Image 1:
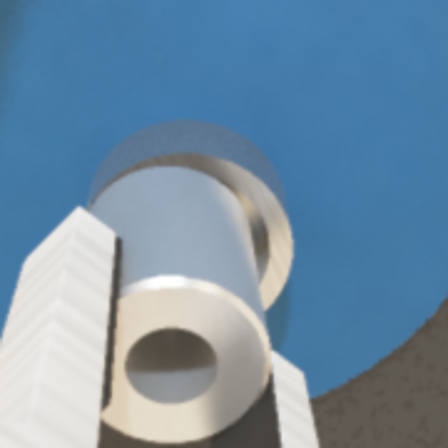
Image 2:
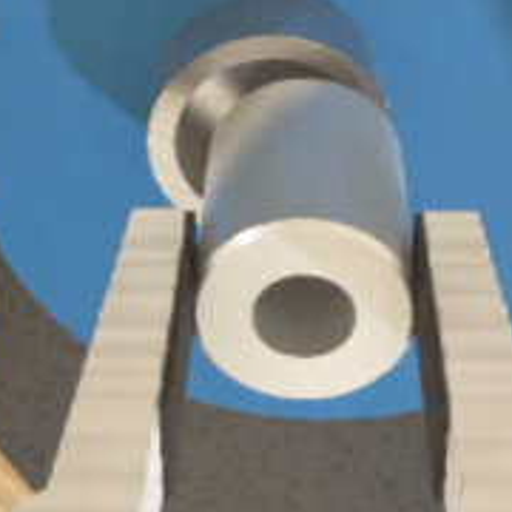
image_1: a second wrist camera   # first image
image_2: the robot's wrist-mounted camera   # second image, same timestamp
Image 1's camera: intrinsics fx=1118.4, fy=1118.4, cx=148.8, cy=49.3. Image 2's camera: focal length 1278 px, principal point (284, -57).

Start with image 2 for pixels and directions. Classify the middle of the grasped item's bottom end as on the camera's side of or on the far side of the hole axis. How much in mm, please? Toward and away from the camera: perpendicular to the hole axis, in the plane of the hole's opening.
Far side, 0.9 mm
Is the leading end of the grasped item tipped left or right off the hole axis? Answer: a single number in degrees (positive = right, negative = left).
+3
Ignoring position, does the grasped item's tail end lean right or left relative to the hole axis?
Left
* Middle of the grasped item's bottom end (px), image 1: (166, 241)
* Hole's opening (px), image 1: (185, 249)
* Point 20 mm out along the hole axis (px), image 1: (183, 329)
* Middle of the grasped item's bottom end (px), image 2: (304, 161)
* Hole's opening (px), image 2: (270, 143)
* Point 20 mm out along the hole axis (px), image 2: (276, 244)
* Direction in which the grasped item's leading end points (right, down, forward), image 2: [0.02, -0.42, 0.91]
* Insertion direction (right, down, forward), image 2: [-0.04, -0.42, 0.91]
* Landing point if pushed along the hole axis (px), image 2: (303, 146)
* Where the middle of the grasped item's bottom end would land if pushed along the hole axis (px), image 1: (167, 230)
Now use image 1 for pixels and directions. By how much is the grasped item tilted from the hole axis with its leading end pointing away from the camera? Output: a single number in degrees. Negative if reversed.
-2
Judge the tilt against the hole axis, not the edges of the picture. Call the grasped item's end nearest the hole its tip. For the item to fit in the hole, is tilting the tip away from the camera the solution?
Yes
